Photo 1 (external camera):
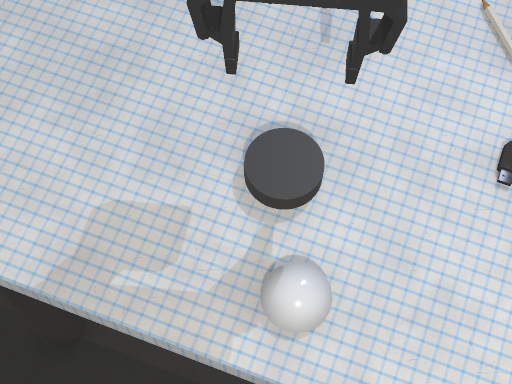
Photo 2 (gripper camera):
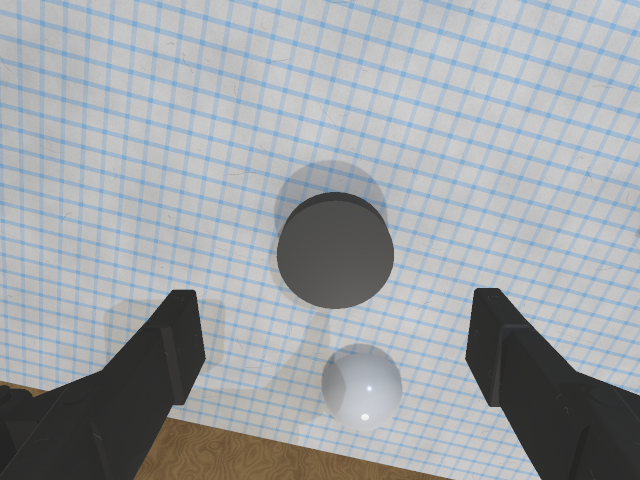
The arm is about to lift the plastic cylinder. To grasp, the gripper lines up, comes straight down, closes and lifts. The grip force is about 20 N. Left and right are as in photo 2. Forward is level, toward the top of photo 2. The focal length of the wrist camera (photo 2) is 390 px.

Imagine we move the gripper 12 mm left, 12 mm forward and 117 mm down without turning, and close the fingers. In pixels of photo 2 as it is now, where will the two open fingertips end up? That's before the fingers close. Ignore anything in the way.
(242, 194) and (382, 192)

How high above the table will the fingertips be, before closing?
13 mm

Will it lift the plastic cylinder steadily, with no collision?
No.
